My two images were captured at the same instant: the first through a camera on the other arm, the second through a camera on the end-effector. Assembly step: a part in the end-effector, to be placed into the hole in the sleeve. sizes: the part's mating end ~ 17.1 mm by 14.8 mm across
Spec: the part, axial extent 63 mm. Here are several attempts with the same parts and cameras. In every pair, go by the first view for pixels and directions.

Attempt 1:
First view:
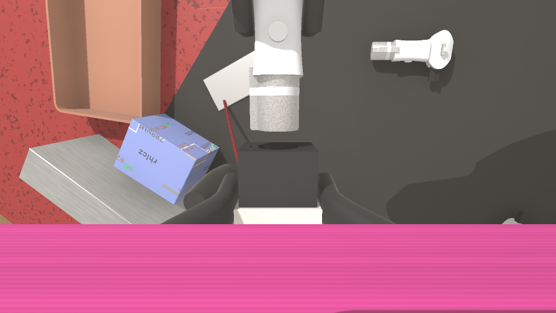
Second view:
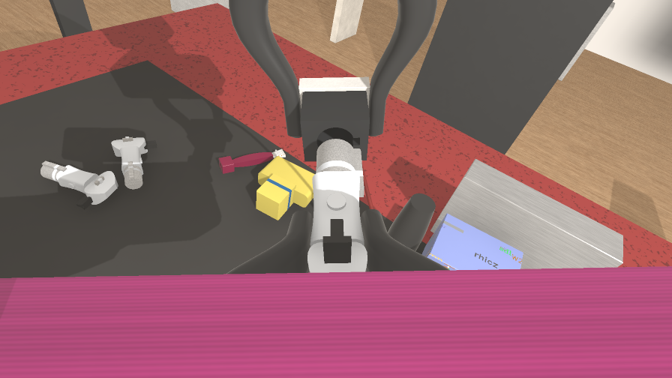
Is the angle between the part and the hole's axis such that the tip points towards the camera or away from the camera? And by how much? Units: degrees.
0°
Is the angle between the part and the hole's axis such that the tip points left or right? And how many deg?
0°
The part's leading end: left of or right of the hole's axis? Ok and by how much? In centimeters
0.00 cm
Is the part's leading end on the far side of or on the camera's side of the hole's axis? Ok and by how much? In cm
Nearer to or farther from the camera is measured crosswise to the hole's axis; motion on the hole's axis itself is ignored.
0.00 cm
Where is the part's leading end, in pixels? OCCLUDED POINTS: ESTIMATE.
(277, 129)
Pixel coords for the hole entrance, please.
(278, 146)
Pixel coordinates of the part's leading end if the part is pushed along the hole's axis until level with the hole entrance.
(277, 146)
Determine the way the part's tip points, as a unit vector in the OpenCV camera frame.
[0.00, 0.98, 0.19]

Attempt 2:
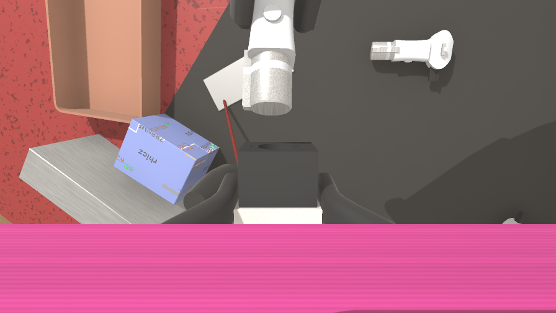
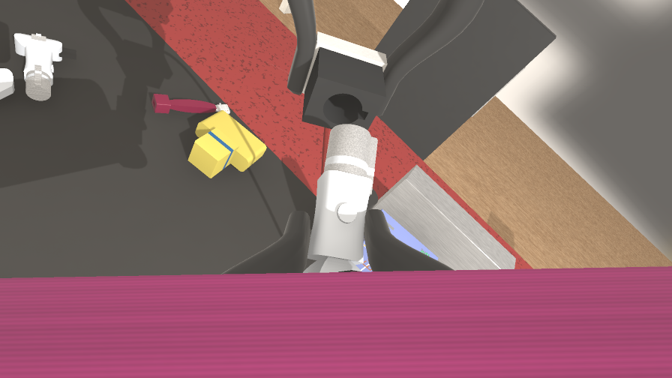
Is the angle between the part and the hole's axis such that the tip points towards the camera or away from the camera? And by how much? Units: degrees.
towards, 21°
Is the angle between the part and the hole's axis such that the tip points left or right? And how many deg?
left, 1°
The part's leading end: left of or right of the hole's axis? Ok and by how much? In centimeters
left, 0.26 cm
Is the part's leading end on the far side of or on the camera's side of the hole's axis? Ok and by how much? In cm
camera's side, 0.10 cm
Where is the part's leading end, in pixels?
(270, 109)
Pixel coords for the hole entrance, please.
(278, 146)
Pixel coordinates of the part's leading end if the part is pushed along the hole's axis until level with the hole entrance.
(270, 146)
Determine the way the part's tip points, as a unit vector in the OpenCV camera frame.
[-0.02, 0.98, -0.18]

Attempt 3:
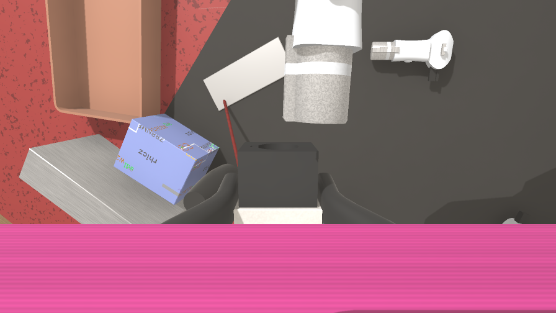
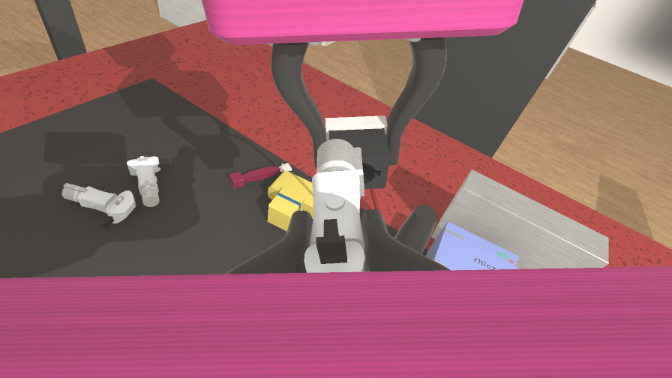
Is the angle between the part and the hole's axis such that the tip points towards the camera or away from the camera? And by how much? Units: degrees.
0°
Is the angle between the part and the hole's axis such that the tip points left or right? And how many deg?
left, 2°
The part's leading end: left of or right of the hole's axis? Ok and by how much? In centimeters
right, 1.26 cm
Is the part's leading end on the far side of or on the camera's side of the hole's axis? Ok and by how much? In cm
camera's side, 2.40 cm
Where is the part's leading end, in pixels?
(319, 121)
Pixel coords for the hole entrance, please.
(278, 146)
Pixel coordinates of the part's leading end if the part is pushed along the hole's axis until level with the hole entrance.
(318, 159)
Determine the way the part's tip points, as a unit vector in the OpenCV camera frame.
[-0.04, 0.98, 0.19]

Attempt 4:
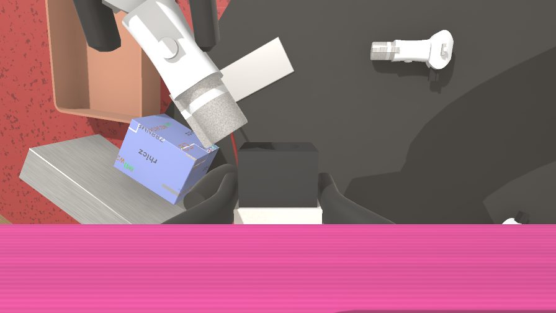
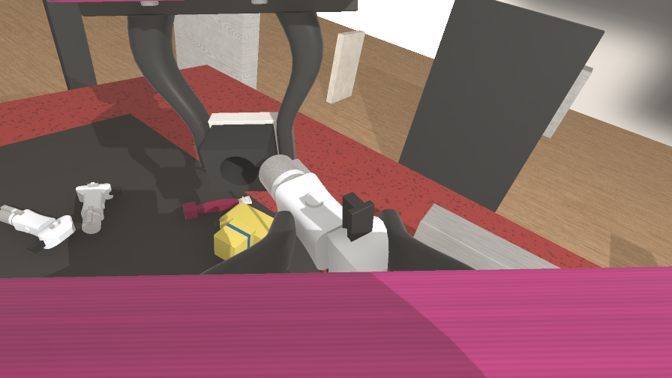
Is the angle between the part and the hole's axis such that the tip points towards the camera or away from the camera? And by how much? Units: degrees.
towards, 4°
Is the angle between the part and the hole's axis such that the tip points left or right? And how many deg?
right, 32°
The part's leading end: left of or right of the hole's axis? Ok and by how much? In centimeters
left, 1.66 cm
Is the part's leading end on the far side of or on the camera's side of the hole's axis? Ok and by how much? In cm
camera's side, 0.28 cm
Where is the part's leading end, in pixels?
(230, 133)
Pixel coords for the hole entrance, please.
(278, 146)
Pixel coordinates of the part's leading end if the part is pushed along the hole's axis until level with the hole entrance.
(230, 148)
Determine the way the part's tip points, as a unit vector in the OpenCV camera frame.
[0.53, 0.83, 0.15]

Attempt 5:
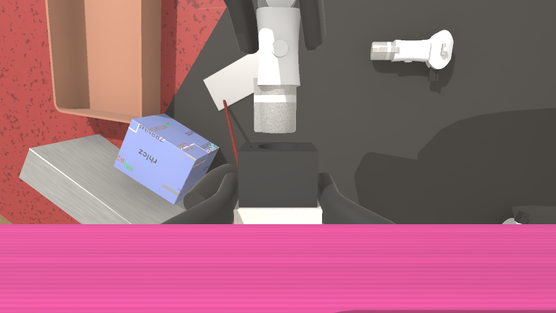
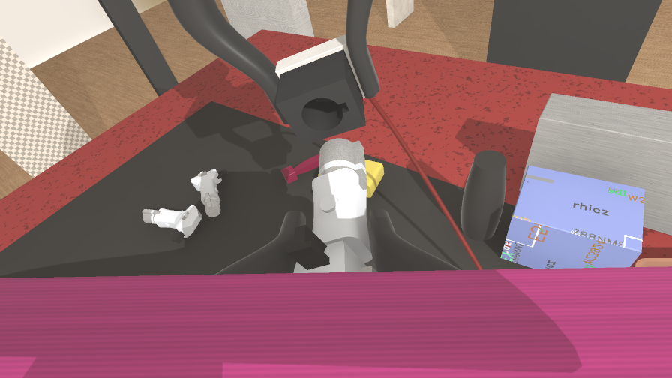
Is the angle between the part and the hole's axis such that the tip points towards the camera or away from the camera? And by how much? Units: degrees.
0°
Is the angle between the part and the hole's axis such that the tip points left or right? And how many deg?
0°
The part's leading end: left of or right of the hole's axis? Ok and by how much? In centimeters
0.00 cm
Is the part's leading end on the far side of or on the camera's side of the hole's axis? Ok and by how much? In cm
far side, 1.61 cm
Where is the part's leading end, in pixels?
(277, 131)
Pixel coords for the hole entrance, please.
(278, 146)
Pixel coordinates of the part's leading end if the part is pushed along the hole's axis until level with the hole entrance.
(277, 140)
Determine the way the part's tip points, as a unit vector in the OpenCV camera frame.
[0.00, 0.98, 0.18]

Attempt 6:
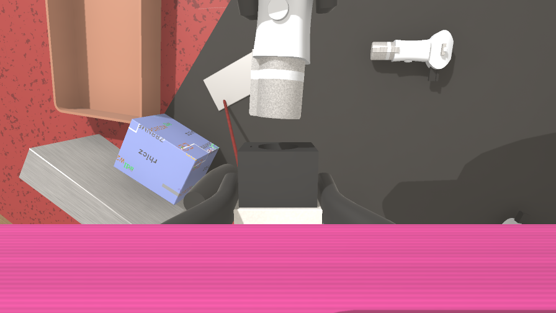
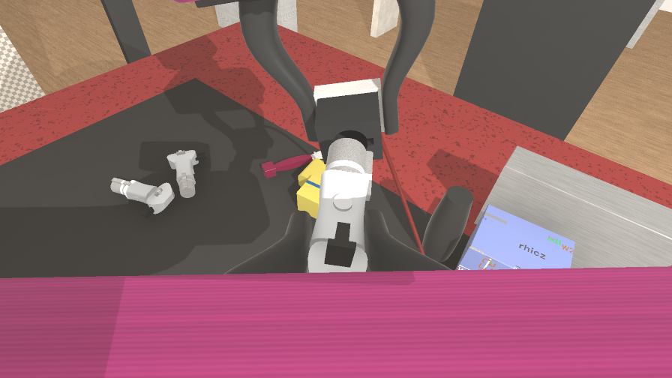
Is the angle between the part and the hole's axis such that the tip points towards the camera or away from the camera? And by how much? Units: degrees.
0°
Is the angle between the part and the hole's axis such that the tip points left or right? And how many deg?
left, 4°
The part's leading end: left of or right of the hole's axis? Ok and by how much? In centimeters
right, 0.02 cm
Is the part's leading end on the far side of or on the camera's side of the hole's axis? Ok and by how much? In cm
camera's side, 0.60 cm
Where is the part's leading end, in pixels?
(278, 117)
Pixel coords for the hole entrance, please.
(278, 146)
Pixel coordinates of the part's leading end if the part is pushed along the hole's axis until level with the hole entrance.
(278, 149)
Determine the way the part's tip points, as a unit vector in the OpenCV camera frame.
[-0.07, 0.98, 0.18]
